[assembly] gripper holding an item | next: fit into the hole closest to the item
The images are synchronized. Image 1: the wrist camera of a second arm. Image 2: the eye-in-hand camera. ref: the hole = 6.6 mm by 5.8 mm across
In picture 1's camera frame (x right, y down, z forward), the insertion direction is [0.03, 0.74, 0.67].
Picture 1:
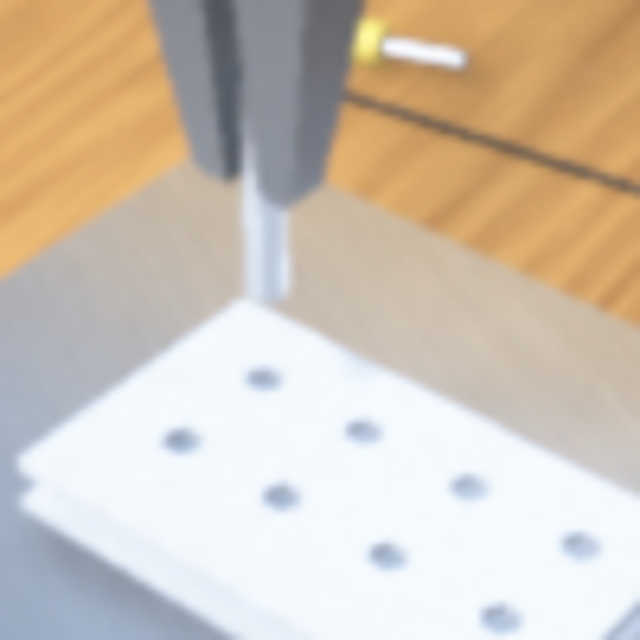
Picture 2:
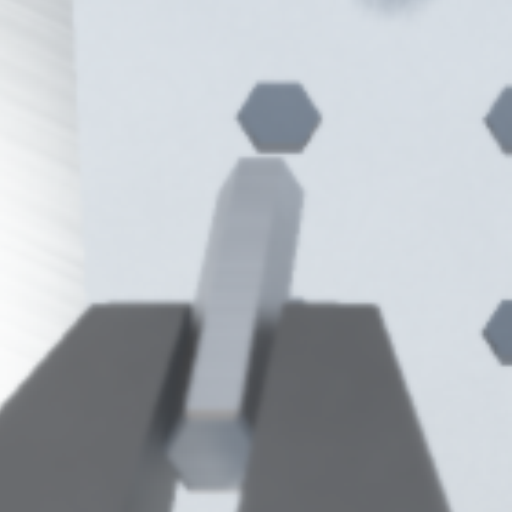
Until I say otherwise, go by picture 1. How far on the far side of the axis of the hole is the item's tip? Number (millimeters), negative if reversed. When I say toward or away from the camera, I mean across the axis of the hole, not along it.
0.7
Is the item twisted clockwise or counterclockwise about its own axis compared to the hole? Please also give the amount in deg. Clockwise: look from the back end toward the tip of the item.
0.4° counterclockwise
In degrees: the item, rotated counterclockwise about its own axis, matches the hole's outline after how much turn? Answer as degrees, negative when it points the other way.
-0.4
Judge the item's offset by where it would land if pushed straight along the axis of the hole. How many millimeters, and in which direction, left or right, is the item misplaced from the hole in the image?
0.7 mm, right
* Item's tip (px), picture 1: [267, 293]
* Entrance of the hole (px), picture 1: [265, 379]
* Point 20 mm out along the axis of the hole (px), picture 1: [261, 268]
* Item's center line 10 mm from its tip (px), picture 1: [265, 235]
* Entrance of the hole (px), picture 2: [279, 118]
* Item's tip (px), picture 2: [262, 190]
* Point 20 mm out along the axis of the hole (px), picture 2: [256, 233]
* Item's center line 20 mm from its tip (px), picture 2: [236, 326]
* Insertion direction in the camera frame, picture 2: [0.00, -0.30, 0.96]
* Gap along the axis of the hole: 15.1 mm
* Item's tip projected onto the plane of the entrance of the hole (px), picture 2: [278, 106]
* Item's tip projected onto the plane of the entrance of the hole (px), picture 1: [269, 375]
